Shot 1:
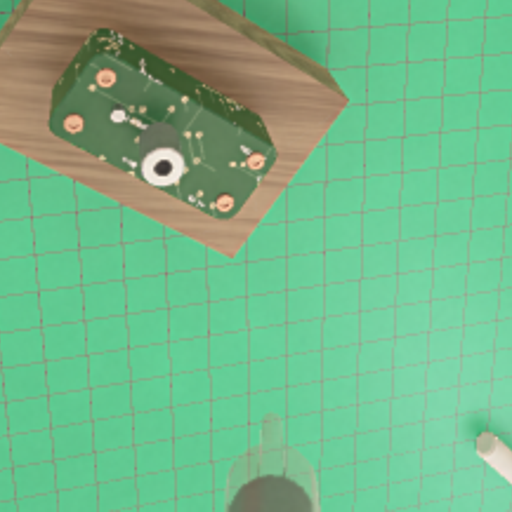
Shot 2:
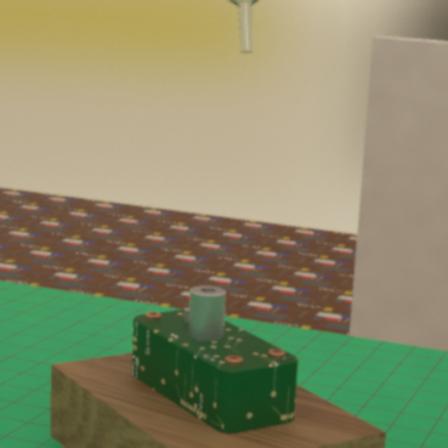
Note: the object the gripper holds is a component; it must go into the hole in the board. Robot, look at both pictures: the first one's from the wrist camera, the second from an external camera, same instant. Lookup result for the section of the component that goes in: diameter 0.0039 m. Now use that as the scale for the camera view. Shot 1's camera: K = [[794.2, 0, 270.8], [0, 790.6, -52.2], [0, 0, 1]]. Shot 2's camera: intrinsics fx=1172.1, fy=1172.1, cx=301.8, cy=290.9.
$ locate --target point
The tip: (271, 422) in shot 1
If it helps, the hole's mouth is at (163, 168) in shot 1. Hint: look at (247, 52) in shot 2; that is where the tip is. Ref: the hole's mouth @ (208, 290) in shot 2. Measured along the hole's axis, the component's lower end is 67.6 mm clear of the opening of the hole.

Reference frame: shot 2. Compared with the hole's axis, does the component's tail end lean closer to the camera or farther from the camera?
Farther
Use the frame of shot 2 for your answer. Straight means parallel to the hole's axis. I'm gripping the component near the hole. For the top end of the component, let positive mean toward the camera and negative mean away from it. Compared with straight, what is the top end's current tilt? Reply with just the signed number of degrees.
-18
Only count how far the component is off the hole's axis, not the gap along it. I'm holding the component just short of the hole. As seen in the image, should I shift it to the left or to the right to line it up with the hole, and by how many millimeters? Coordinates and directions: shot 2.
To the left, 7 mm
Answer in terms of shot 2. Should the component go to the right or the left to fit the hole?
It should go to the left.
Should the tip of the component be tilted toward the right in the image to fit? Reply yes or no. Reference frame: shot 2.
no
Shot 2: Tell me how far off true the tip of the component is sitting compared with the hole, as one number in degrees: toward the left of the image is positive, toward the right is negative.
-6°
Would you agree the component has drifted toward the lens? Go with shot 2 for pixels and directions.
Yes
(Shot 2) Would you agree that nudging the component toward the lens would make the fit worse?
Yes
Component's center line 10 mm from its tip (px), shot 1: (271, 462)
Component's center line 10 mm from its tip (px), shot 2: (245, 14)
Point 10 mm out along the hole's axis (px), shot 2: (209, 255)
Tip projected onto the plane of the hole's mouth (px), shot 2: (234, 302)
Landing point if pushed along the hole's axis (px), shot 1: (211, 193)
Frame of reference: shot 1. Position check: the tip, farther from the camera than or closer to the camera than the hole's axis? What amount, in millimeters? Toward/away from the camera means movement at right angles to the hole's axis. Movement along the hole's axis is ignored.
10 mm farther
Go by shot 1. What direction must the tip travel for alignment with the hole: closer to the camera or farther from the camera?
Closer
